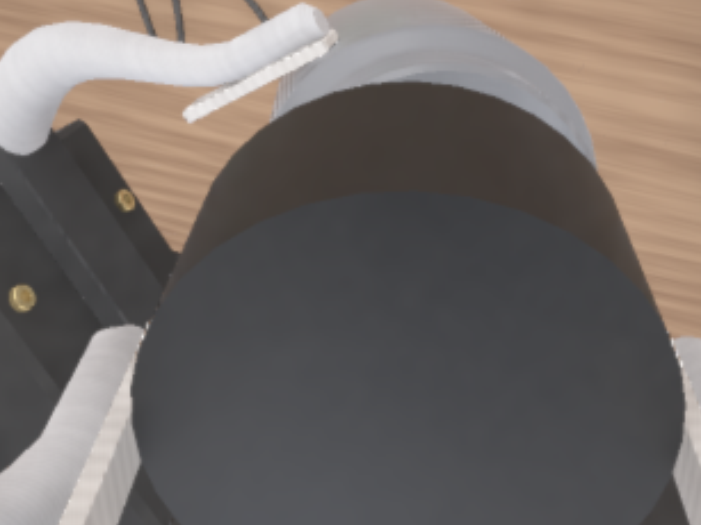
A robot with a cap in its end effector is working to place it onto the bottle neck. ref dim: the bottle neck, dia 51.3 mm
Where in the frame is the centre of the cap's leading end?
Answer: [408, 282]
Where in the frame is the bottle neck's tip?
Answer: [442, 228]
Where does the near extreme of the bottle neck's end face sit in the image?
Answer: [395, 78]
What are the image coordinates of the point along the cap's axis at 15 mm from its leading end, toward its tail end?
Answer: [407, 358]
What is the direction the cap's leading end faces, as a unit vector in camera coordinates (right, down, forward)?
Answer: [0.02, -0.42, 0.91]
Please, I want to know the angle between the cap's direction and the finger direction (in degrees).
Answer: 0
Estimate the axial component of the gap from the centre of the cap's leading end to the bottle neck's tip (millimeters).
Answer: 21.9
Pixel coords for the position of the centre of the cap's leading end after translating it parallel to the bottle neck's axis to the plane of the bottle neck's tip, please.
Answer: [394, 225]
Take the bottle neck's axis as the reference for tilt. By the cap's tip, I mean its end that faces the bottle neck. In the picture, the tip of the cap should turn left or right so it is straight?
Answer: left
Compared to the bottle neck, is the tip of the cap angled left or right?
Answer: Right.
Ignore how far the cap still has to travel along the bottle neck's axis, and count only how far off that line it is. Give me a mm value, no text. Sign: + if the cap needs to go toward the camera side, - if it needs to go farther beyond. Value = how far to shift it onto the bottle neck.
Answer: -2.8
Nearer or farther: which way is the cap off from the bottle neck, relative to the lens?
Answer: Nearer
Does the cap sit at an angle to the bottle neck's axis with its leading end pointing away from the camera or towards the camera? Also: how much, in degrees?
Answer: 9° towards
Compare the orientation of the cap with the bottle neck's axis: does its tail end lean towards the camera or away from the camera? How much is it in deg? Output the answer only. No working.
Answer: 9° away
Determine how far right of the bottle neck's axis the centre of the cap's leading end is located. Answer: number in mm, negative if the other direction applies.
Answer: -6.9
